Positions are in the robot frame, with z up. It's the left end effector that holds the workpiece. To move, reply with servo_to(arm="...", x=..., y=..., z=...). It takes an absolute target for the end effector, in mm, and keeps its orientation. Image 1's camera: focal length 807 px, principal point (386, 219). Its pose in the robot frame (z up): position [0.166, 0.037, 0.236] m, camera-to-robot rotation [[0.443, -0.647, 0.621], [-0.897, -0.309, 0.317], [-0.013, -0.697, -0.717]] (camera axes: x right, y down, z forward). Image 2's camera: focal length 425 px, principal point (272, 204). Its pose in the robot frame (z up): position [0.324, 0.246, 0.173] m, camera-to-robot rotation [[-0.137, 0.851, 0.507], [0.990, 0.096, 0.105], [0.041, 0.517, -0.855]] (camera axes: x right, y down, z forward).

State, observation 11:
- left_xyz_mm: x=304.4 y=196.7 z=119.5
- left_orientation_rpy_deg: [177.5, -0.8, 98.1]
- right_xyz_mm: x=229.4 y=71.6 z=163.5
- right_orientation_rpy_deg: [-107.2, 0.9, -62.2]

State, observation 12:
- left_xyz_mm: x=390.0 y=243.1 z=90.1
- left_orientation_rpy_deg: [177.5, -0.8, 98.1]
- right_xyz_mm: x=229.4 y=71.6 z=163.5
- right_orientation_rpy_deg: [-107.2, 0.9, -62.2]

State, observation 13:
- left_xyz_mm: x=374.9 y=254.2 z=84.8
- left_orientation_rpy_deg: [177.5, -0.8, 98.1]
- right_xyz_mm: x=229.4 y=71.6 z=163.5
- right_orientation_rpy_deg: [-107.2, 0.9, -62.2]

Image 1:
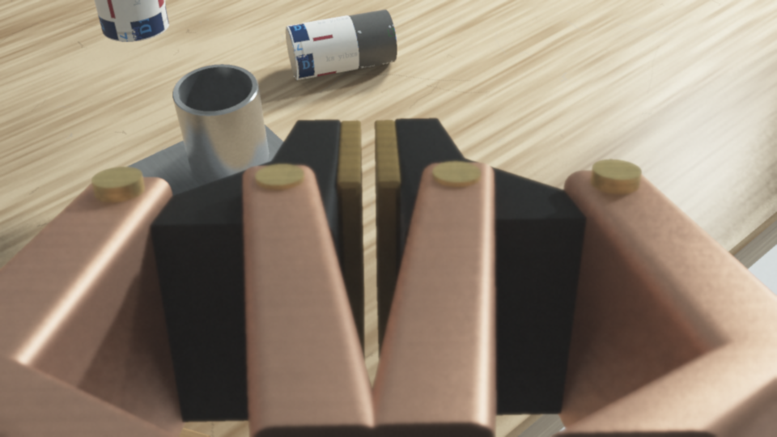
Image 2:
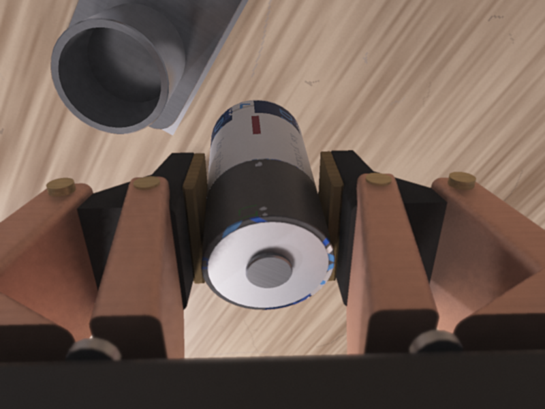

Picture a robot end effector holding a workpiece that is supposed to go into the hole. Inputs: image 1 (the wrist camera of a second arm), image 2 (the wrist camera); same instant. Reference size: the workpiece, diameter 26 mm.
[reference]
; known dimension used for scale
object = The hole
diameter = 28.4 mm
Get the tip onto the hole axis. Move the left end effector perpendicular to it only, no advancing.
servo_to(arm="left", x=365.3, y=211.3, z=84.8)
